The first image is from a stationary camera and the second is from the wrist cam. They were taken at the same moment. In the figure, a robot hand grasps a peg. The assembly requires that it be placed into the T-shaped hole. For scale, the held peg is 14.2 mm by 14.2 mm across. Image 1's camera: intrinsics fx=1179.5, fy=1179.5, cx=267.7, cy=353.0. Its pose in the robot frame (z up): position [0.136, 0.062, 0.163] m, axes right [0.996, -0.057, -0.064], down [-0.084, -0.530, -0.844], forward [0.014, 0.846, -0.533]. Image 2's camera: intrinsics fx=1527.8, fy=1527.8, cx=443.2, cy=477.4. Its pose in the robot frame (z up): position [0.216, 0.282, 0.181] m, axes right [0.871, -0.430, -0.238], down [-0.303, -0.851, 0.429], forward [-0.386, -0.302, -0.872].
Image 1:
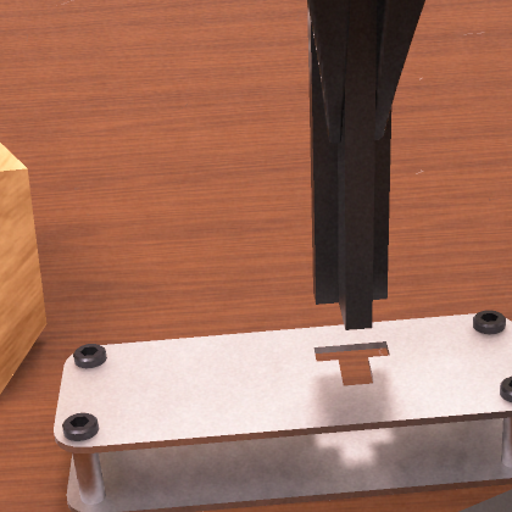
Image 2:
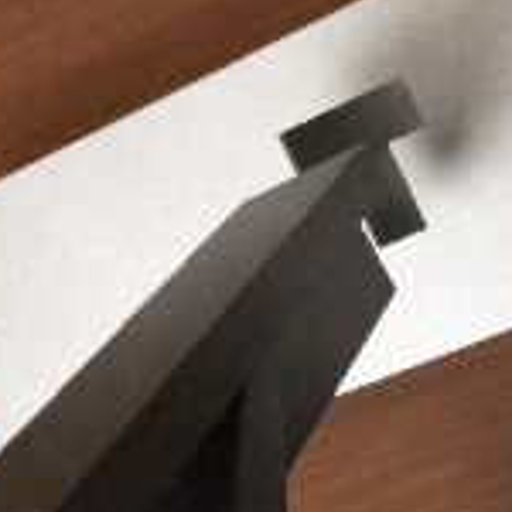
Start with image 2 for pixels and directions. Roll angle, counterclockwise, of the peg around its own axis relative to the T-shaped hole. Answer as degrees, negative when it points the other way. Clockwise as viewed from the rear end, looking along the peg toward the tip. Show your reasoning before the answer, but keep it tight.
Across its tip, its midline runs from [303, 171] to [375, 300]
Matched to the T-shaped hole, that would run from [304, 171] to [373, 301]
So it's rolled about 1° counterclockwise
=> 1
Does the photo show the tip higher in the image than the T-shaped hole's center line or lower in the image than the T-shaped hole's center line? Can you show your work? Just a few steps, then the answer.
Tip at [339, 237], T-shaped hole at [371, 173]
Gap along the axis ≈ 14.6 mm
Pushed straight in, it lands at [381, 196]
Its miss has a component of 22.5 px down in the image
Scale that way ≈ 9.42 px/mm
Offset = 22.5 / 9.42 = 2.4 mm
=> Lower
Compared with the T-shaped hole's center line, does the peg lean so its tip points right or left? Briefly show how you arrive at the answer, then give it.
Tip at [339, 237]
50 mm back along its center line: [154, 483]
If it were straight, that would be at [120, 452]
The difference has a component of 30.7 px right
At about 13.77 px/mm, that's 30.7 / 13.77 = 2.2 mm
Its rear end leans asin(2.2 / 50) = 3° that way, so its tip points left
=> Left
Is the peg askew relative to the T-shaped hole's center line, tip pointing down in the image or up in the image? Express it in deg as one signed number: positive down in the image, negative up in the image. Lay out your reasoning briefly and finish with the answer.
Tip at [339, 237]
50 mm back along its center line: [154, 483]
If it were straight, that would be at [120, 452]
The difference has a component of 28.6 px down in the image
At about 13.32 px/mm, that's 28.6 / 13.32 = 2.1 mm
Its rear end leans asin(2.1 / 50) = 2° that way, so its tip points up in the image
=> -2
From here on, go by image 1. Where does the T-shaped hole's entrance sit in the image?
[354, 363]
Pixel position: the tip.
[353, 308]
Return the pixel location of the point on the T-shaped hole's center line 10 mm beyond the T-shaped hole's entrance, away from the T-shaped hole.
[353, 322]
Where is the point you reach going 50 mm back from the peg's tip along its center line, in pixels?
[354, 65]
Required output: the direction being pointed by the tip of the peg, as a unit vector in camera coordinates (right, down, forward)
[0.04, 0.81, 0.58]
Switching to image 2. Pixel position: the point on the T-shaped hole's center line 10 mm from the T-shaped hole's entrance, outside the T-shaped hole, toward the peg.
[342, 199]
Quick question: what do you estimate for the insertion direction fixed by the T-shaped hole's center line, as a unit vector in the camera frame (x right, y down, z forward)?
[0.24, -0.43, 0.87]
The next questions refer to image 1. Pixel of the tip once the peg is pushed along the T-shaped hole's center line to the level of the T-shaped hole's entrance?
[355, 370]
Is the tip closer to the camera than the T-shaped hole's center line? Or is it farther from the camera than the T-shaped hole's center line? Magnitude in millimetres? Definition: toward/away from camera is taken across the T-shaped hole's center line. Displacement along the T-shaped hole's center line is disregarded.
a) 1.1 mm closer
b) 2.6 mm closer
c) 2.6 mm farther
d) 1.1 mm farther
b
